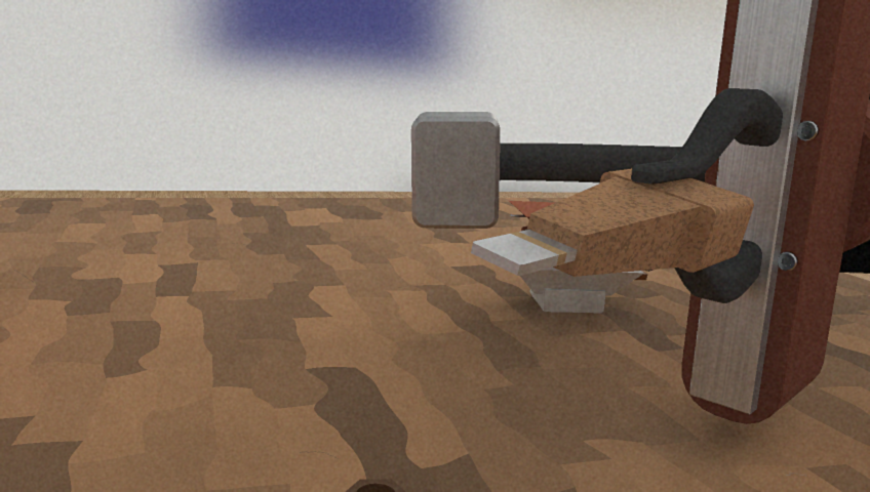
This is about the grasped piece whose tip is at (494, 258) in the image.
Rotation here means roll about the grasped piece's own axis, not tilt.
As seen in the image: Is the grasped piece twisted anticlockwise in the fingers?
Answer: no
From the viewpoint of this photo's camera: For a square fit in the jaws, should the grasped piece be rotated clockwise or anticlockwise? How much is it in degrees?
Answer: anticlockwise, 10°
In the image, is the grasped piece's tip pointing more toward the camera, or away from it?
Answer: toward
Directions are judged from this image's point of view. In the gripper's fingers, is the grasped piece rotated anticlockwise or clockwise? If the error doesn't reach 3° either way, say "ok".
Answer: clockwise
